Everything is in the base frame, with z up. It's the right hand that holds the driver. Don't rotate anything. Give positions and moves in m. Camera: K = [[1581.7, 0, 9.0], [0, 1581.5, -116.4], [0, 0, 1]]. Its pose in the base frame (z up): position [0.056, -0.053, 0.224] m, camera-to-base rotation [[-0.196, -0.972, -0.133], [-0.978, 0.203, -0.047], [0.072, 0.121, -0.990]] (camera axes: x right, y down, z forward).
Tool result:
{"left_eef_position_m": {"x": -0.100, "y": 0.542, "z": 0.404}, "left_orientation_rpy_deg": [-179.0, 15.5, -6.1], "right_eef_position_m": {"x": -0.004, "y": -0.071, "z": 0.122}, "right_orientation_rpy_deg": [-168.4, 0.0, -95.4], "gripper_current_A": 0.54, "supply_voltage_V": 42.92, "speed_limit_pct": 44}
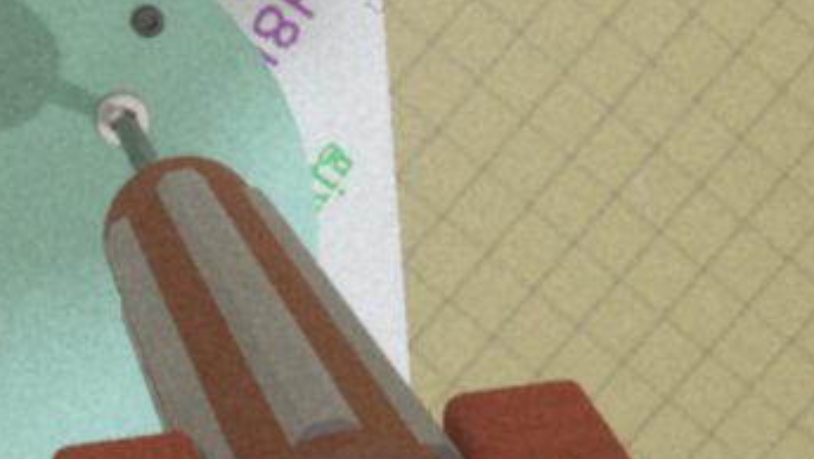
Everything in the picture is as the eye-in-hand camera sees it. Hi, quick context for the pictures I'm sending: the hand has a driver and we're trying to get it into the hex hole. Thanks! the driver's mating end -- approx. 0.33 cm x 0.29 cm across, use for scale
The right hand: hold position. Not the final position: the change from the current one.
{"x": 0.000, "y": 0.000, "z": 0.000}
